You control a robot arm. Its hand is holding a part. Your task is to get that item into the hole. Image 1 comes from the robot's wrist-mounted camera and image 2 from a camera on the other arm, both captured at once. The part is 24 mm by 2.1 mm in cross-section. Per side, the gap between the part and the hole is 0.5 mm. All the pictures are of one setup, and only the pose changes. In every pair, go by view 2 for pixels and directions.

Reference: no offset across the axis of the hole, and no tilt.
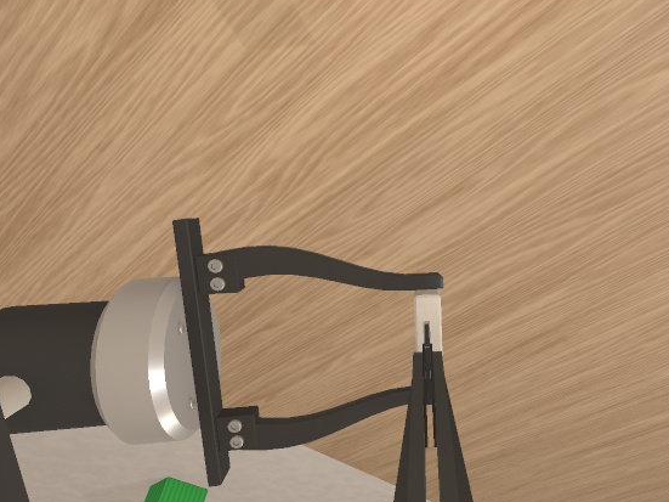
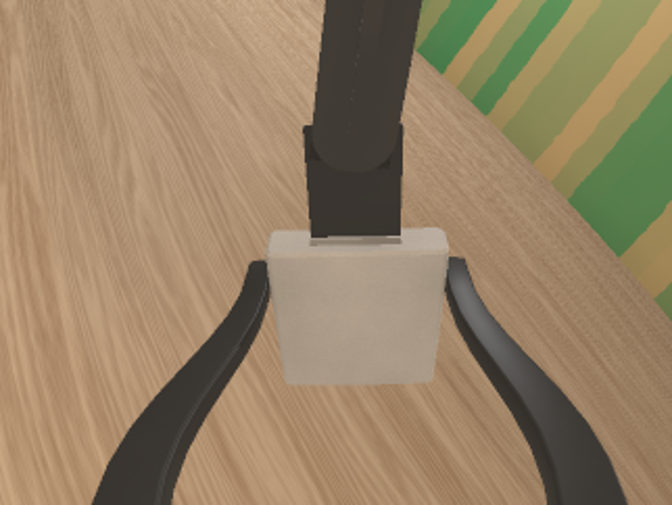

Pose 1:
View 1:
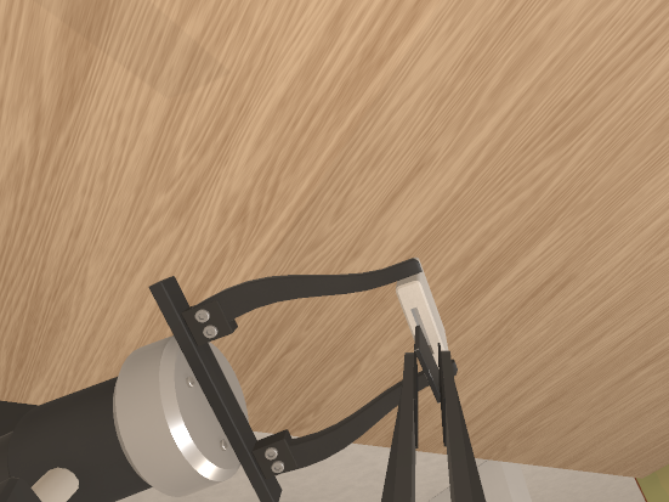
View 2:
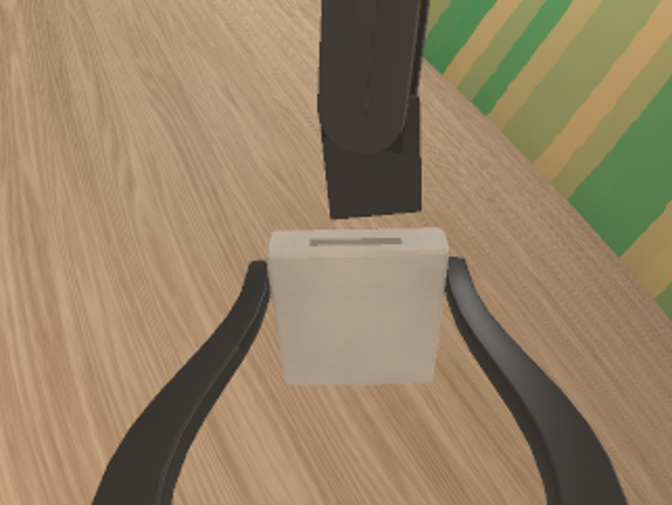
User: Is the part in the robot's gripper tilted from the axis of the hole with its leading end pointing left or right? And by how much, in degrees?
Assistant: 3 deg right

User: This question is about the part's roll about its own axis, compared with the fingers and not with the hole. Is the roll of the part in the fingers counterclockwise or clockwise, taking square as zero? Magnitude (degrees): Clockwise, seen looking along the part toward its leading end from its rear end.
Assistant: 20 deg counterclockwise

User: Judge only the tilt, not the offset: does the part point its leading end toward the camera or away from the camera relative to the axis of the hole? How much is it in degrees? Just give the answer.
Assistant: 0 deg

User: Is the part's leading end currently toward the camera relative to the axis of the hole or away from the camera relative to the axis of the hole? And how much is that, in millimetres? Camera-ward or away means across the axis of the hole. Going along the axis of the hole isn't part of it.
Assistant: 0.4 mm away

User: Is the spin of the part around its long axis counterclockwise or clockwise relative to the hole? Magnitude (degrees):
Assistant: 3 deg counterclockwise
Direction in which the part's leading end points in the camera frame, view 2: [0.09, 0.86, 0.50]

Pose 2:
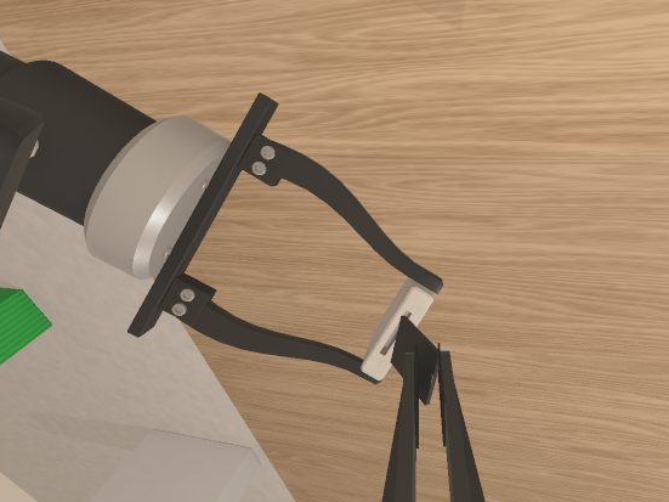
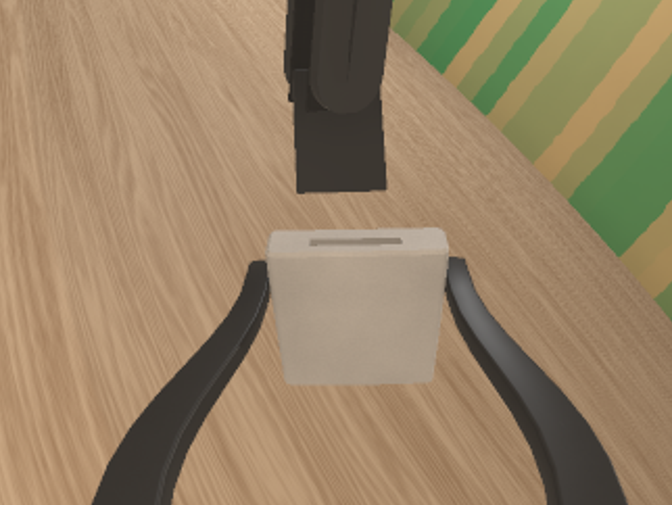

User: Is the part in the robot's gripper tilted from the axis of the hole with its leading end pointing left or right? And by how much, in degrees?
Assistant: 2 deg right

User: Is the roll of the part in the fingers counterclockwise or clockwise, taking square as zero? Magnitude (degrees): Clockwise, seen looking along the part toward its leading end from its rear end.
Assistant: 17 deg clockwise

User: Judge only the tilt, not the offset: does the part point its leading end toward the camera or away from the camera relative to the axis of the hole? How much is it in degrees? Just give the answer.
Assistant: 34 deg toward

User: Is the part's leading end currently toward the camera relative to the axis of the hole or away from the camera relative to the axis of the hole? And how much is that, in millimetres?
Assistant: 0.2 mm away

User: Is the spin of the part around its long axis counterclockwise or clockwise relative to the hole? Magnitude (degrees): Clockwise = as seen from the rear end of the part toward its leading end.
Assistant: 22 deg counterclockwise
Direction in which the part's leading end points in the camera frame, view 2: [0.05, 1.00, -0.07]
